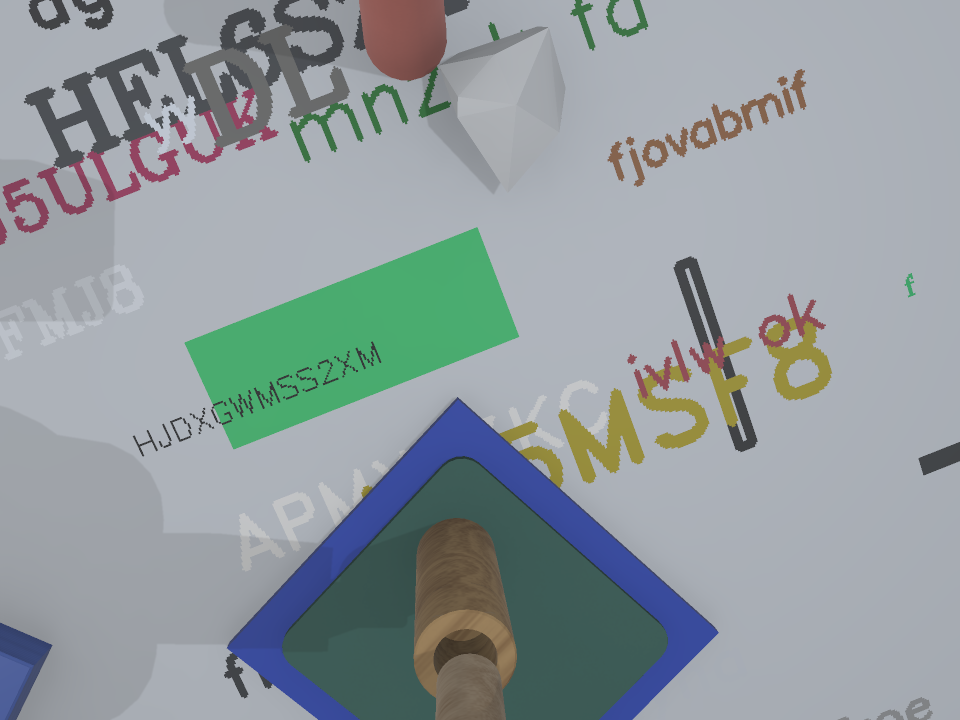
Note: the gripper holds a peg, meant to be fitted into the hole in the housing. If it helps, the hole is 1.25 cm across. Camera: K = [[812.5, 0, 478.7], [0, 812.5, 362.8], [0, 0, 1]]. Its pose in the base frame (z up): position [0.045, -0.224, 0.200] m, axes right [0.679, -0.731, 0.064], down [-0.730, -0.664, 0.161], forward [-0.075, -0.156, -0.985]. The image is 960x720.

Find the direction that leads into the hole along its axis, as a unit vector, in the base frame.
[0.00, 0.00, -1.00]
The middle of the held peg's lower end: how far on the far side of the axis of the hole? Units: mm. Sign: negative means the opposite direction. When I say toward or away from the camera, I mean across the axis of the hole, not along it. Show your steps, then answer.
Tip at (468, 680), hole at (465, 659)
Gap along the axis ≈ 4.1 mm
Pushed straight in, it lands at (467, 669)
Its miss has a component of 10.1 px to the far side
Scale that way ≈ 4.75 px/mm
Offset = 10.1 / 4.75 = 2.1 mm
Final answer: 2.1
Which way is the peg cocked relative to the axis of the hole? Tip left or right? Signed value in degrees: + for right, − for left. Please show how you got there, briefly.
Tip at (468, 680)
10 mm back along its center line: (470, 710)
If it were straight, that would be at (471, 711)
The difference has a component of 1.4 px left
At about 5.63 px/mm, that's 1.4 / 5.63 = 0.2 mm
Its rear end leans asin(0.2 / 10) = 1° that way, so its tip points right
Final answer: 1
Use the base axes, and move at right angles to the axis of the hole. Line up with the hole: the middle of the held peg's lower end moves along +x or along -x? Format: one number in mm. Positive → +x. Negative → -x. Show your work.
Move right ≈ -0.2 mm, along [0.74, -0.67, 0.00]
Move to the far side ≈ -2.1 mm, along [-0.67, -0.74, 0.00]
x: -0.2 × 0.74 + -2.1 × -0.67 = 1.3 mm
Final answer: 1.3
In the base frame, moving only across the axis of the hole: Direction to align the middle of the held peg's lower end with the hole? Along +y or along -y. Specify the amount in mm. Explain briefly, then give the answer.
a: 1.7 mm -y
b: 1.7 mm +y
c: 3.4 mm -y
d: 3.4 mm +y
Move right ≈ -0.2 mm, along [0.74, -0.67, 0.00]
Move to the far side ≈ -2.1 mm, along [-0.67, -0.74, 0.00]
y: -0.2 × -0.67 + -2.1 × -0.74 = 1.7 mm
Final answer: b
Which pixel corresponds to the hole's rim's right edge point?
(497, 655)
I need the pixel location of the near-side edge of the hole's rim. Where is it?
(462, 629)
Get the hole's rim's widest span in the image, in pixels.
64
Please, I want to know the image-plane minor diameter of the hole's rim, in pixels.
59
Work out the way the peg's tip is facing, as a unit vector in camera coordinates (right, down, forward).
[-0.04, -0.14, 0.99]
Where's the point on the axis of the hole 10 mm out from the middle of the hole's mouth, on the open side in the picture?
(468, 687)
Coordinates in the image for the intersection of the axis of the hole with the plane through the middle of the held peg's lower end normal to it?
(466, 670)
